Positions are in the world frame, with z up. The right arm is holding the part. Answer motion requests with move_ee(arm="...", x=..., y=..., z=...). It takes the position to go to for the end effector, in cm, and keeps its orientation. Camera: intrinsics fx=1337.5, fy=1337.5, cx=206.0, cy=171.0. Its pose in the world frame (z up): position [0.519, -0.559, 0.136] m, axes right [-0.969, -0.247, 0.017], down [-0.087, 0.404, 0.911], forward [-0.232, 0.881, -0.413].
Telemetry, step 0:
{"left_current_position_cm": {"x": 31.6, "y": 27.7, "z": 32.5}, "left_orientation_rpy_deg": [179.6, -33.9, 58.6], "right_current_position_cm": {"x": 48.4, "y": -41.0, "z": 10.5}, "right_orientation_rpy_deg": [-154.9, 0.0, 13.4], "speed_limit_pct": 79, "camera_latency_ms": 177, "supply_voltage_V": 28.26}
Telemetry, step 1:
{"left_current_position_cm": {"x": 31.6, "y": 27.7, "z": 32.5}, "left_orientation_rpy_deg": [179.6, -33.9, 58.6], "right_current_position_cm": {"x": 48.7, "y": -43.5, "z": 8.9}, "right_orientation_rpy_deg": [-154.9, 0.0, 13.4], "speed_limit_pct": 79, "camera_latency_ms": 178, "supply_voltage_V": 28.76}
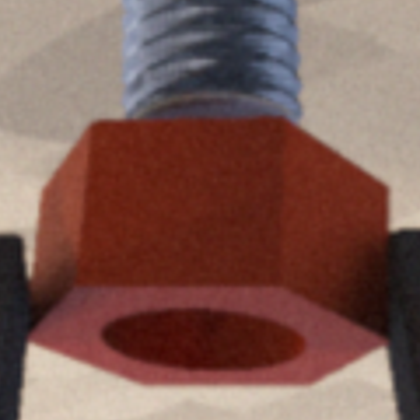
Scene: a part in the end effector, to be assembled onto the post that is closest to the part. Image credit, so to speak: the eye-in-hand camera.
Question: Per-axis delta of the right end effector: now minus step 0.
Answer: {"x": 0.3, "y": -2.5, "z": -1.6}
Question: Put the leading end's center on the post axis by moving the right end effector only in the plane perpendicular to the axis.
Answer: move_ee(arm="right", x=48.6, y=-43.4, z=8.9)
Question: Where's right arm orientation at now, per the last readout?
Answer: [-154.9, 0.0, 13.4]
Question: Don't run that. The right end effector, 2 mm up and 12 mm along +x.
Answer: move_ee(arm="right", x=49.9, y=-43.5, z=9.1)
